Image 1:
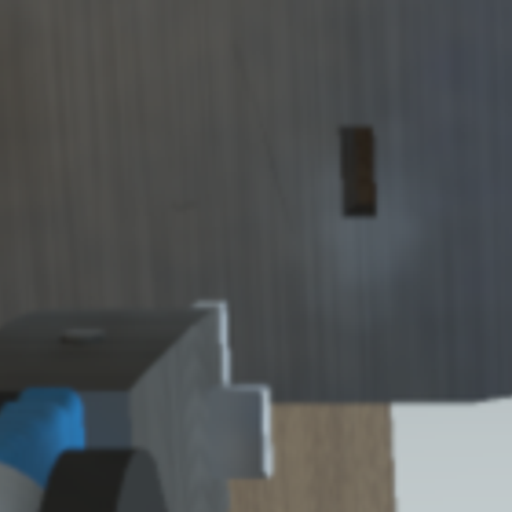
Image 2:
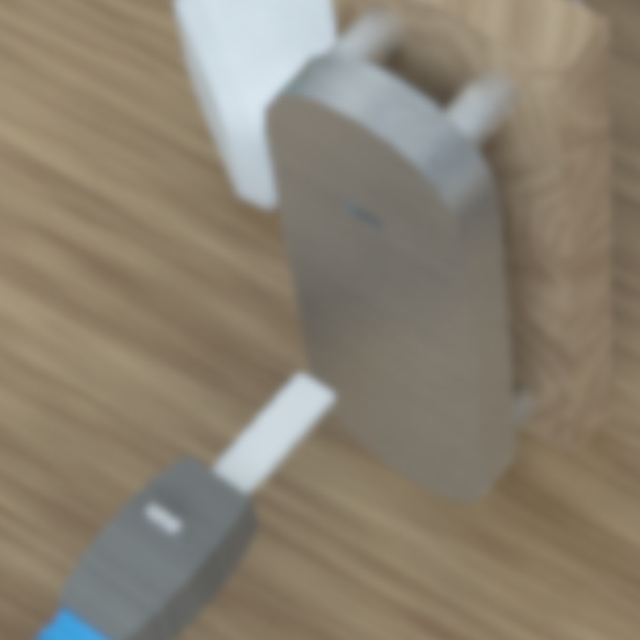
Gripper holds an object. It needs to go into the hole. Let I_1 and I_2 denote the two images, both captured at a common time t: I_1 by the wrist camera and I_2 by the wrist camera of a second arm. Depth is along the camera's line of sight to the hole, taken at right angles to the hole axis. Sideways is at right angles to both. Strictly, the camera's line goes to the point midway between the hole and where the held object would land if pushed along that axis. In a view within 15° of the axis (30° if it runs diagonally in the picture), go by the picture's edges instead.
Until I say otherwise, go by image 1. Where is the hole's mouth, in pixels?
(358,171)
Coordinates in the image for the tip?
(215,344)
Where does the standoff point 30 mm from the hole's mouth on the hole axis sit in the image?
(263,256)
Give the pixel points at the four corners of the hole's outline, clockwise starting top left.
(338,125), (373,125), (377,217), (342,217)
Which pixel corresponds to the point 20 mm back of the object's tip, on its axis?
(128,423)
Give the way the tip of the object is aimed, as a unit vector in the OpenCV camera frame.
[-0.01, -0.23, 0.97]
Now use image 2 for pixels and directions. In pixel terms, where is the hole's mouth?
(362,214)
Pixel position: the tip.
(318,386)
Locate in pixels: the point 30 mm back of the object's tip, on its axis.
(115,612)
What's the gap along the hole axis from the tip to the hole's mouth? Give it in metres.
0.0163 m
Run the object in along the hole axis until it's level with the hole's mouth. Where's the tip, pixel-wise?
(417,272)
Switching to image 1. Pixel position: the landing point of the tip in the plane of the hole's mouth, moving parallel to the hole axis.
(270,289)
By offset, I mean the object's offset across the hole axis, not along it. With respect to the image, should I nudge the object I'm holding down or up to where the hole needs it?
up
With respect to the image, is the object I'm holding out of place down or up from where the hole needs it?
down
